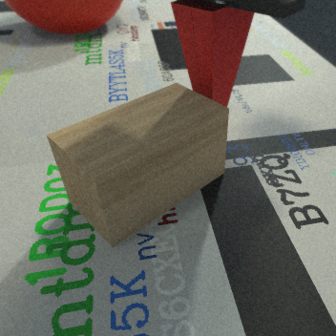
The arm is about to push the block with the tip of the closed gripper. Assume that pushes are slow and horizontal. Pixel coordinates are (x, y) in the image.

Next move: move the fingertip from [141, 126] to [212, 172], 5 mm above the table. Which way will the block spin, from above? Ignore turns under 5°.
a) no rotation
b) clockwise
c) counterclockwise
b
